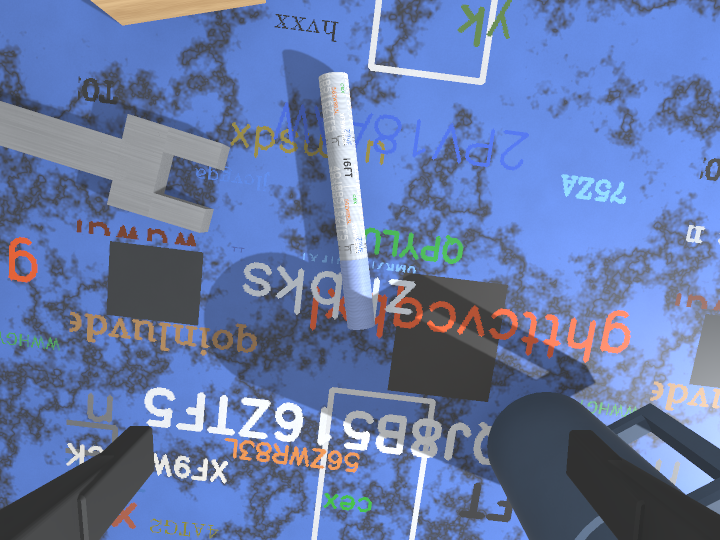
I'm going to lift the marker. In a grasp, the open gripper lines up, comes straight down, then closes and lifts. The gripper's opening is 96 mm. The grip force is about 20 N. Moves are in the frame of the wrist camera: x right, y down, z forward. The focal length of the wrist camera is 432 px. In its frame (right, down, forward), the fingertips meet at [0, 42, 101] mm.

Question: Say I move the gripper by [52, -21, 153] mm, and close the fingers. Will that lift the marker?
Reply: No

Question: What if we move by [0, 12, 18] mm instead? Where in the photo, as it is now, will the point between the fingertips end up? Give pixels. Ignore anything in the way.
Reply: [360, 467]

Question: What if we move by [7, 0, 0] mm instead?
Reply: [392, 450]
